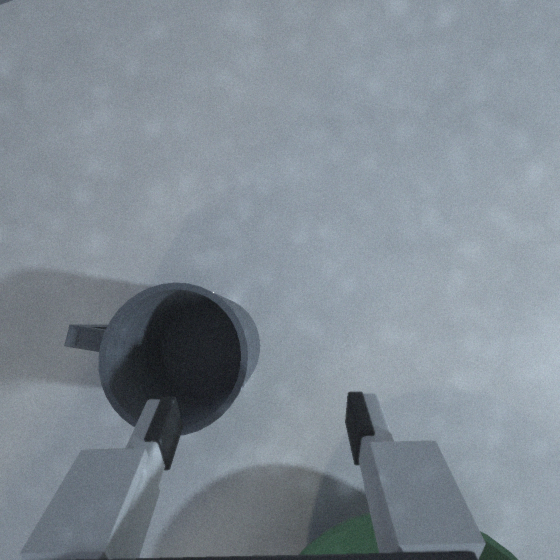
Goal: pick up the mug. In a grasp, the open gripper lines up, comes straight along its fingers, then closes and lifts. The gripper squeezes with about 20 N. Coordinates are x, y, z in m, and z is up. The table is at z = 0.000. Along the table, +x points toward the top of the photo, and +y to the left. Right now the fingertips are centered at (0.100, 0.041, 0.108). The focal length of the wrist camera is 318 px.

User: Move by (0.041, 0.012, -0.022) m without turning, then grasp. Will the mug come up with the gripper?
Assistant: No.

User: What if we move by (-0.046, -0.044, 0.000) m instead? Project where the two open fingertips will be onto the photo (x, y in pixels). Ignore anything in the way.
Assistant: (289, 541) and (466, 537)

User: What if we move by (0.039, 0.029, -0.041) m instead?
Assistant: (154, 315) and (275, 312)

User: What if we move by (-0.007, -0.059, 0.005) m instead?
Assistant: (329, 436) and (505, 431)
